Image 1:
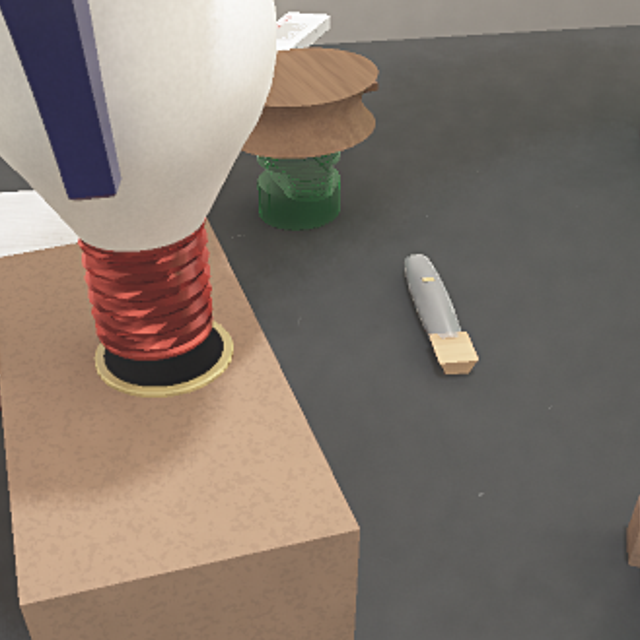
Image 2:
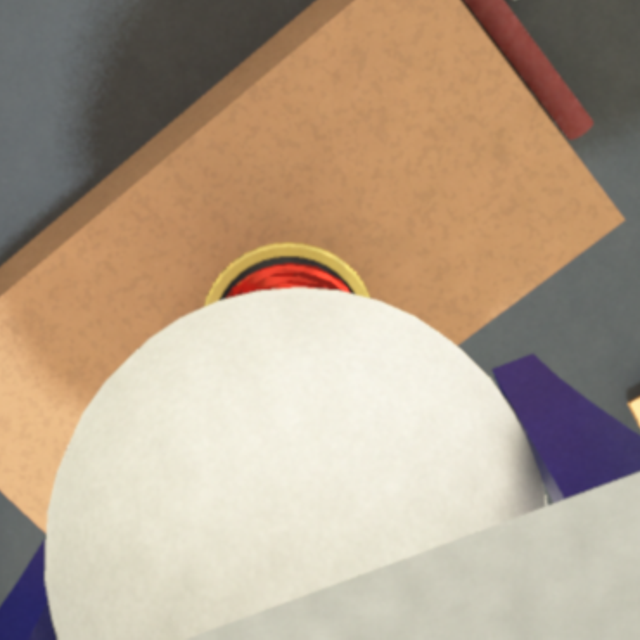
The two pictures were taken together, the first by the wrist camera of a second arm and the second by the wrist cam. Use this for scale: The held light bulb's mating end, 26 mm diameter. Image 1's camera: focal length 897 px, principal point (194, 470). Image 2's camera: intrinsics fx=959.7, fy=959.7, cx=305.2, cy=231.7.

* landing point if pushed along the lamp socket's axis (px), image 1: (158, 348)
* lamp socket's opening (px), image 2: (288, 327)
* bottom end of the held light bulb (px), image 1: (155, 328)
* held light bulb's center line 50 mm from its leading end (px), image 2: (297, 492)
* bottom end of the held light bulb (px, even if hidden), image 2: (289, 332)
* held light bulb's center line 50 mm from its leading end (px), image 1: (122, 93)
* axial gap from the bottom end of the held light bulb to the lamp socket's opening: 5 mm
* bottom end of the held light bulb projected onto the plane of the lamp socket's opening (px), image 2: (288, 320)
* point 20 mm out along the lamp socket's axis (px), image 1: (152, 269)
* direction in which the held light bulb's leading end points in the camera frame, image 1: [0.09, 0.73, 0.68]
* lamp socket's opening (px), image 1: (163, 349)
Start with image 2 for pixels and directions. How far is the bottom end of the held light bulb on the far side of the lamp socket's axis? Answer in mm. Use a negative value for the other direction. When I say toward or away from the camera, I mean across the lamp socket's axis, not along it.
-1
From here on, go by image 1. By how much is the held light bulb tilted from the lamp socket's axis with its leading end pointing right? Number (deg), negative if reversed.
-0.1
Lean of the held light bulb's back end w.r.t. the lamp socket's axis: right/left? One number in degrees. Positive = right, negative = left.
0.1
